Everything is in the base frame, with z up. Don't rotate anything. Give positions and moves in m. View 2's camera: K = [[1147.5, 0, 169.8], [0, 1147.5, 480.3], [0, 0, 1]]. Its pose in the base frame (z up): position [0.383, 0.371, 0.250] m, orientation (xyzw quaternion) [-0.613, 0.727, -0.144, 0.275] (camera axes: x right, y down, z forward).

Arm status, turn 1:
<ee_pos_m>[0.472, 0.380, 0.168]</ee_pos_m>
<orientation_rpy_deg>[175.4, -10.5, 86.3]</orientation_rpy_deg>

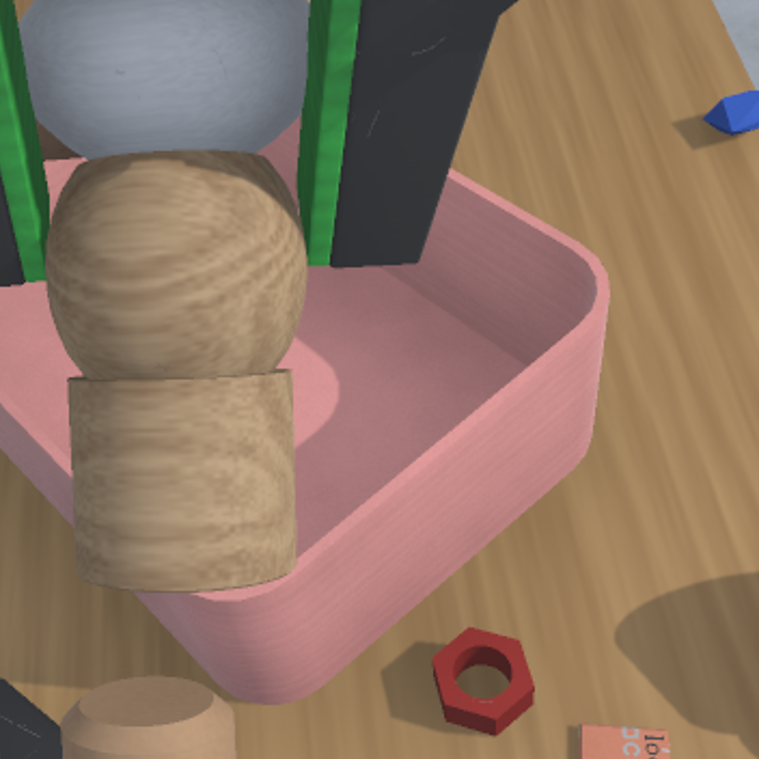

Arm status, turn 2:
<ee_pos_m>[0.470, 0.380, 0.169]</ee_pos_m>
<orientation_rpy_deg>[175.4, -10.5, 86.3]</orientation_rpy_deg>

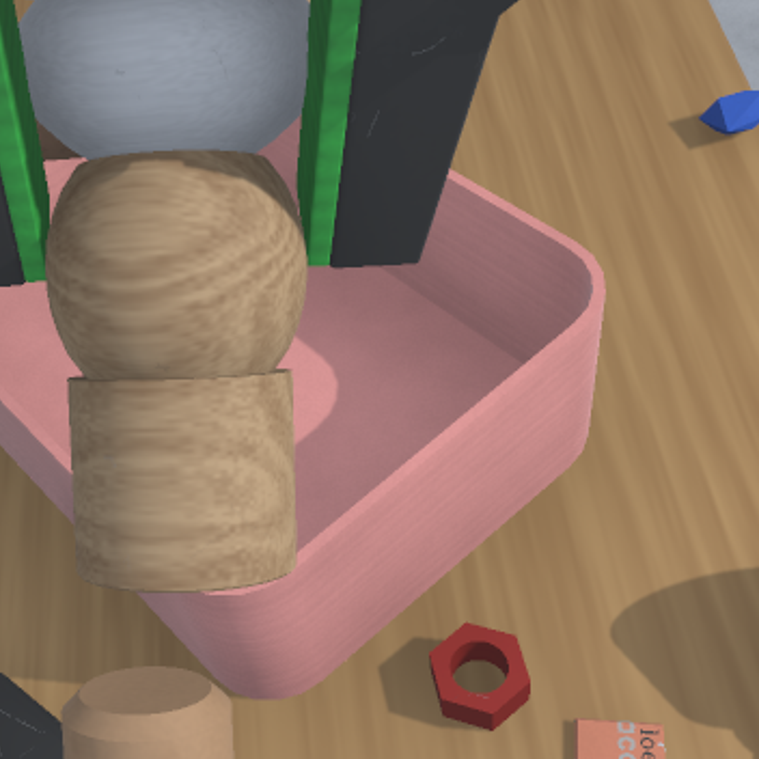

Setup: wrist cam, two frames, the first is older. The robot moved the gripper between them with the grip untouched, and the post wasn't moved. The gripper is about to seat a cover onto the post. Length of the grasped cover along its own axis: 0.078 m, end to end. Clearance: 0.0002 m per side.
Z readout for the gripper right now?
0.169
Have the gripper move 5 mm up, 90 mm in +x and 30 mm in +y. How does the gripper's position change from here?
[0.090, 0.030, 0.005]
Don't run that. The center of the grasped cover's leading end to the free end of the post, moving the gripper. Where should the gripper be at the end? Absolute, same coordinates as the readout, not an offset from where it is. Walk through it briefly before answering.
Now at [0.470, 0.380, 0.169]
Move by [-0.009, 0.007, -0.008]
x: 0.470 - 0.009 = 0.461
y: 0.380 + 0.007 = 0.387
z: 0.169 - 0.008 = 0.161
Final answer: [0.461, 0.387, 0.161]
